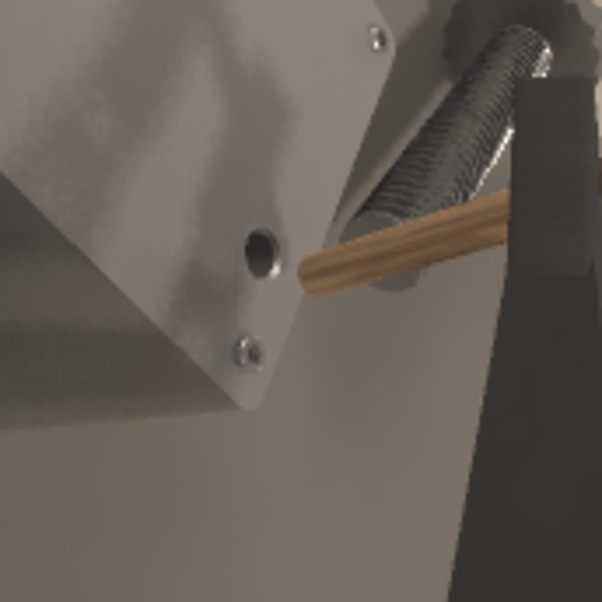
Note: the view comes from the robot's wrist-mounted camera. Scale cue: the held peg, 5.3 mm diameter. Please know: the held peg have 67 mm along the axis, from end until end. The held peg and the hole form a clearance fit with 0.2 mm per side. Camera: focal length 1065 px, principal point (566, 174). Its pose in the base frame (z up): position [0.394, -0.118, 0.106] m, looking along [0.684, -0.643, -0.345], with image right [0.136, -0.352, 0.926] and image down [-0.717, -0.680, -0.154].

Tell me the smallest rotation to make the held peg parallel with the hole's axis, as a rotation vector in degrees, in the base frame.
[17, 8, 0]
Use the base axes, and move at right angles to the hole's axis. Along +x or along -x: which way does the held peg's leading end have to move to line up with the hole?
+x
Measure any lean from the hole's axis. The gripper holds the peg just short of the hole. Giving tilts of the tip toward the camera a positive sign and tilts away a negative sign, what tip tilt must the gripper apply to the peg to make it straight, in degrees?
+18°
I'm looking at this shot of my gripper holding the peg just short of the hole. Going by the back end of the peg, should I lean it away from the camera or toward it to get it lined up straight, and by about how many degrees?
Away from the camera, 18°
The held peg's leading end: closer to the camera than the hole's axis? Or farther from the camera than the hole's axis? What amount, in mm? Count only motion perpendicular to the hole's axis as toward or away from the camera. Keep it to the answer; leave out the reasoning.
Farther, 1.4 mm
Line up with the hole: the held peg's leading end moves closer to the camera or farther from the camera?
Closer
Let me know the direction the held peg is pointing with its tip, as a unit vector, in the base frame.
[0.14, -0.30, -0.94]
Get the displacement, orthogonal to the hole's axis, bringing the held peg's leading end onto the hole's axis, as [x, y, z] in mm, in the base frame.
[1.4, 3.4, 0.0]
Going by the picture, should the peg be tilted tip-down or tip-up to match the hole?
tip-up
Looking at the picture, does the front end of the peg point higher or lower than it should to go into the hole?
lower
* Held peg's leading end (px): (316, 275)
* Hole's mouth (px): (263, 254)
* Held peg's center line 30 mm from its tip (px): (491, 221)
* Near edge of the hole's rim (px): (249, 256)
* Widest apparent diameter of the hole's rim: 47 px
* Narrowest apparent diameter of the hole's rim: 29 px
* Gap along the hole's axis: 6.1 mm
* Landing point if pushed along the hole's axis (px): (274, 281)
